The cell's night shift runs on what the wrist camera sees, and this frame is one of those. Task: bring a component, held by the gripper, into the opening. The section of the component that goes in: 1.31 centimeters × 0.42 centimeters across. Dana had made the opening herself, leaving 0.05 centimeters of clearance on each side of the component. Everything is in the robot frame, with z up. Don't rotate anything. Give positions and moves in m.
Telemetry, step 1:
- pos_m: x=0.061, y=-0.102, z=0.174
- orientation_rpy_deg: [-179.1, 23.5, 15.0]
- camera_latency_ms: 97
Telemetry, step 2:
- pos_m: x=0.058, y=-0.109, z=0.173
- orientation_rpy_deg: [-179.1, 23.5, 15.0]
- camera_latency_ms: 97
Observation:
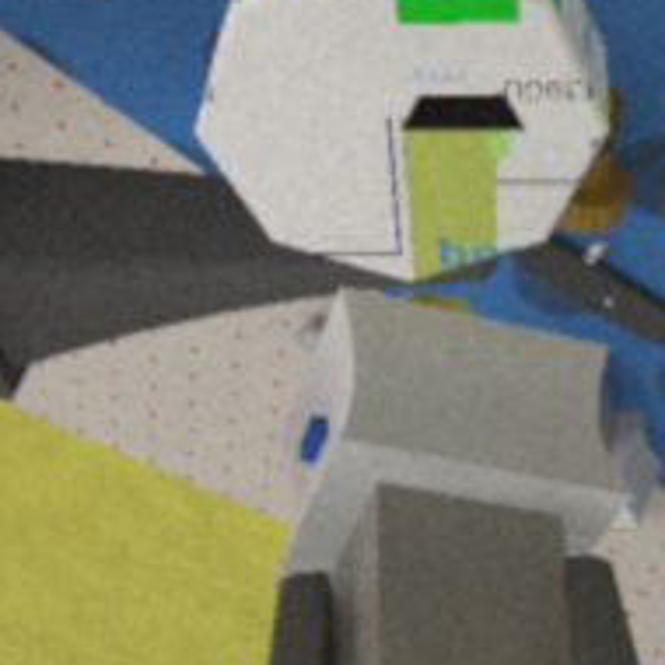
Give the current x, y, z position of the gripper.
x=0.058, y=-0.109, z=0.173
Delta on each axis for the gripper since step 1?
x=-0.003, y=-0.007, z=-0.001
